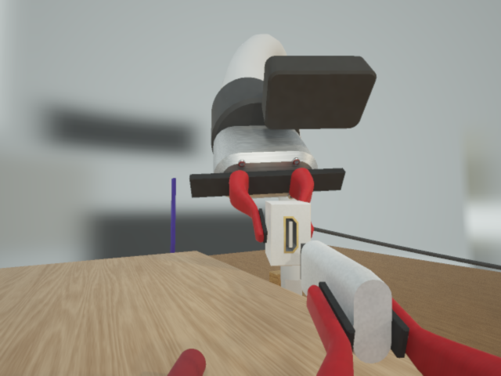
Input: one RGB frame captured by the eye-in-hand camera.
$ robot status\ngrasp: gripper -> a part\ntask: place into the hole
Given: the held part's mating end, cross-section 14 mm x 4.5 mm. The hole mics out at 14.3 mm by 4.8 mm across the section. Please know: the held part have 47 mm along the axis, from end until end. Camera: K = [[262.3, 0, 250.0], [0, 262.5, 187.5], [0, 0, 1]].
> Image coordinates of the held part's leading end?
(305, 260)
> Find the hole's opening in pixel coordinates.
(291, 234)
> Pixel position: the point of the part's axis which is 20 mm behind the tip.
(325, 278)
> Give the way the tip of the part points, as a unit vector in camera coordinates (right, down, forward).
[-0.11, -0.01, 0.99]
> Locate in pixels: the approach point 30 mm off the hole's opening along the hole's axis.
(310, 251)
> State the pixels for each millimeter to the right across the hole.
2.3
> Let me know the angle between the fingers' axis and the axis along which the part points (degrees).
12
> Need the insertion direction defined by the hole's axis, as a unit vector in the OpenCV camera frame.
[-0.05, 0.00, 1.00]
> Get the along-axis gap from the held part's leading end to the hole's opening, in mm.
9.8
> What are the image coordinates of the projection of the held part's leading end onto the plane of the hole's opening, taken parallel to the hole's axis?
(299, 254)
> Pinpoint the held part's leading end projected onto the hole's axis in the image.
(296, 239)
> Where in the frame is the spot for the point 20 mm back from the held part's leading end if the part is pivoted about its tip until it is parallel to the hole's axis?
(321, 278)
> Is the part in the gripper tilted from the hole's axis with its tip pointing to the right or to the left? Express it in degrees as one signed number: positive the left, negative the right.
+4
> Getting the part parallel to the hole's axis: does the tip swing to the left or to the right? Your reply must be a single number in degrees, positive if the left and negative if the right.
-4
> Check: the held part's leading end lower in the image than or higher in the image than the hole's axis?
lower
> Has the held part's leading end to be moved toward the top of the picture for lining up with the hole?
yes
